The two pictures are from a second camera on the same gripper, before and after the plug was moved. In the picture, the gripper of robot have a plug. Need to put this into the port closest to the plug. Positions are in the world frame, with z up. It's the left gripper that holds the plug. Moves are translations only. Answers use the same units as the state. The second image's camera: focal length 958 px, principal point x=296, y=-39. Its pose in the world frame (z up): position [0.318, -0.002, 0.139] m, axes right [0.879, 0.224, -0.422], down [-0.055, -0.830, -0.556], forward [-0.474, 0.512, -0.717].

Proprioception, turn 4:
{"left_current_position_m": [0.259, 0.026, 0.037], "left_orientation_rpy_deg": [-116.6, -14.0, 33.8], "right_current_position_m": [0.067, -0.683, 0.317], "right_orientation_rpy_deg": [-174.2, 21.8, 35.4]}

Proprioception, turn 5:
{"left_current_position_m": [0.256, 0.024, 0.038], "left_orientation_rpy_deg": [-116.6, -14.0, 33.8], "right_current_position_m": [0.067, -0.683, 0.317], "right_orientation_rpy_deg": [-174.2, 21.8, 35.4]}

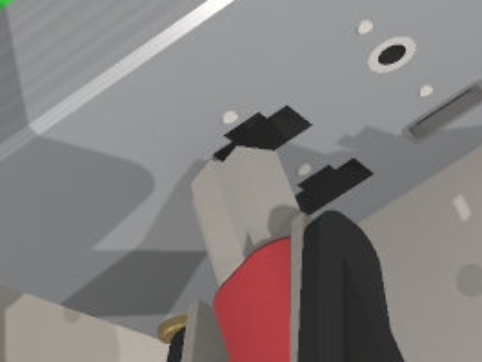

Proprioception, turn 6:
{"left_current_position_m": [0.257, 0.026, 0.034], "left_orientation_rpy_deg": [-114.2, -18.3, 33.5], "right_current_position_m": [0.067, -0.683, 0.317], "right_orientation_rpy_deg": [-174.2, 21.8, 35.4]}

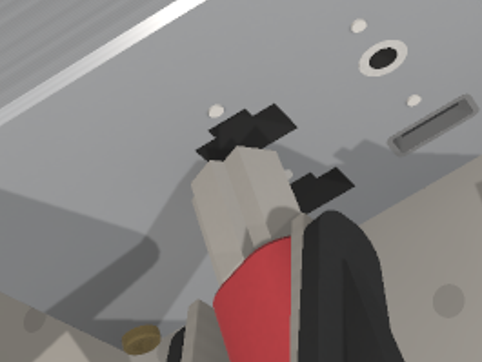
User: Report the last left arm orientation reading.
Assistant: [-114.2, -18.3, 33.5]
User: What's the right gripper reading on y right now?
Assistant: -0.683
